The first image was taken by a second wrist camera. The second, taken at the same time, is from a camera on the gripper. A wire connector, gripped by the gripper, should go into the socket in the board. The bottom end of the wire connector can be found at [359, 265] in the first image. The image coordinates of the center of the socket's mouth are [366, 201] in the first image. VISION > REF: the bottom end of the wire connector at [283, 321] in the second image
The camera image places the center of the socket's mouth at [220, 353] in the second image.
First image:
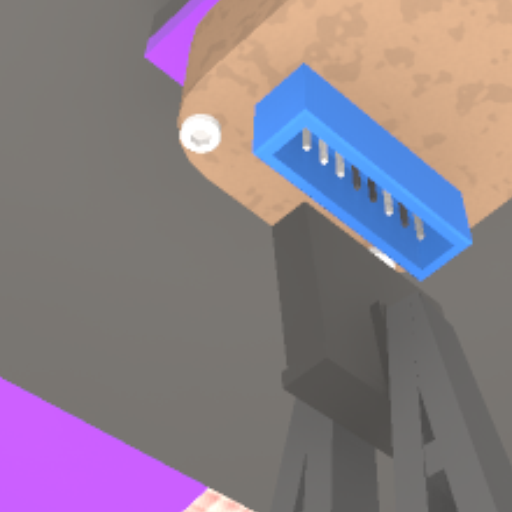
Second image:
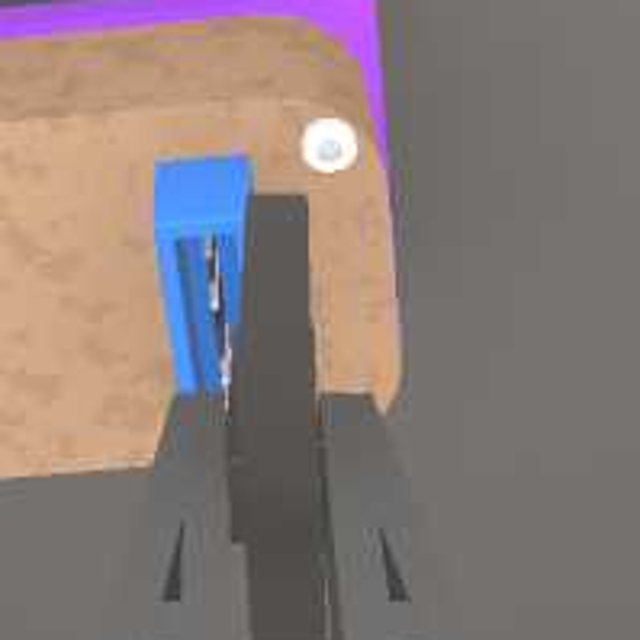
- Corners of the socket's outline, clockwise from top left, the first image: [272, 155], [305, 127], [454, 245], [422, 270]
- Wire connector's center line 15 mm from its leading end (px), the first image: [379, 361]
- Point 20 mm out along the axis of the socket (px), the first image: [378, 323]
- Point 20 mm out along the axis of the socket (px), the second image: [220, 515]
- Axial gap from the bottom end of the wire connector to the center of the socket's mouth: 2.6 mm
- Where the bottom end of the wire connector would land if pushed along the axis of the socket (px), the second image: [281, 304]
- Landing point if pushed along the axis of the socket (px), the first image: [358, 251]
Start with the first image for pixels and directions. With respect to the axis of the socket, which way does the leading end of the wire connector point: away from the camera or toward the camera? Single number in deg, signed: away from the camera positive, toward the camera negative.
-2
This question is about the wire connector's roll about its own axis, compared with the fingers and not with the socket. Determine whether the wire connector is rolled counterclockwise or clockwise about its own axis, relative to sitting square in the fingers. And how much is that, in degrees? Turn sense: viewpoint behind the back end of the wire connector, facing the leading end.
3 deg counterclockwise
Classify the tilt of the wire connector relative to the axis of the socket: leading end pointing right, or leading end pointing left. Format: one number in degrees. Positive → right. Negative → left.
-5
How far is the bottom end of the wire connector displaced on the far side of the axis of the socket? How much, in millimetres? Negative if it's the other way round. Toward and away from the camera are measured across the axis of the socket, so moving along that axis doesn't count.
8.1
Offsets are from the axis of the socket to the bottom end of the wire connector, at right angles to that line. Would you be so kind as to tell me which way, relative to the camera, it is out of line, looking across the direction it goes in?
Away from the camera
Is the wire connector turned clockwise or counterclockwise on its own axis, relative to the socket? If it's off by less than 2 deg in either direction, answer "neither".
Clockwise
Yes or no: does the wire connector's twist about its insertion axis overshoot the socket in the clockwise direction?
Yes
